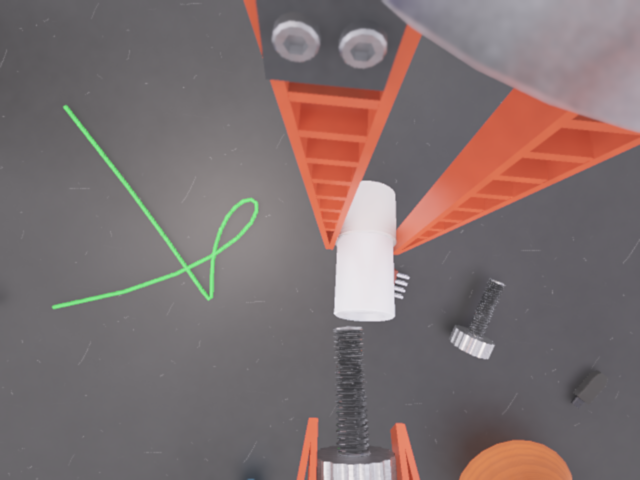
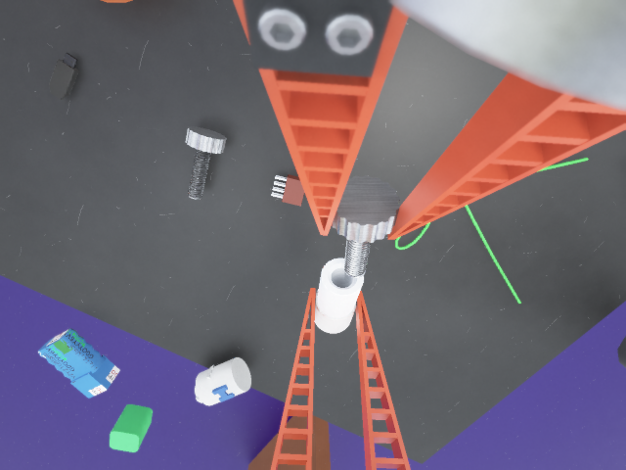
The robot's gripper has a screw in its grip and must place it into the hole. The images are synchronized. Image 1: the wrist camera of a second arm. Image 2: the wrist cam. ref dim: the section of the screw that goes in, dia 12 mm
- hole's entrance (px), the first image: [364, 316]
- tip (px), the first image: [347, 328]
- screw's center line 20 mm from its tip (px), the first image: [350, 383]
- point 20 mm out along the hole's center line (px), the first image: [363, 370]
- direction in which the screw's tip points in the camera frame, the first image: [-0.02, -0.94, 0.35]
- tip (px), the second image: [354, 269]
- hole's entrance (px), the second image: [342, 275]
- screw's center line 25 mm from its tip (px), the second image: [358, 241]
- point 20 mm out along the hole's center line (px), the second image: [347, 256]
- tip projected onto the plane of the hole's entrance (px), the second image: [353, 273]
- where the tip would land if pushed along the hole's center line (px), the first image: [348, 315]
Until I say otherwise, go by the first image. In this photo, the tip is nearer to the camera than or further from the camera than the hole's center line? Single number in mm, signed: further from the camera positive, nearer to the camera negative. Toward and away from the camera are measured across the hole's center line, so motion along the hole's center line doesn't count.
1
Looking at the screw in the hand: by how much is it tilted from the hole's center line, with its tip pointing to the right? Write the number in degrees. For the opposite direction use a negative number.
-4.3
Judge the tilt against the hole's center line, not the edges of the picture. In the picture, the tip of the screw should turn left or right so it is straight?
right
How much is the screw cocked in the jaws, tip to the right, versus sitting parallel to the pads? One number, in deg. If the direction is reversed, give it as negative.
-4.7
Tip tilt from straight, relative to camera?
3.0° toward the camera.
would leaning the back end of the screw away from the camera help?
no
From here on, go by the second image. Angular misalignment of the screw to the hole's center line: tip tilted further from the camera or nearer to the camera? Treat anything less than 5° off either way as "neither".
neither
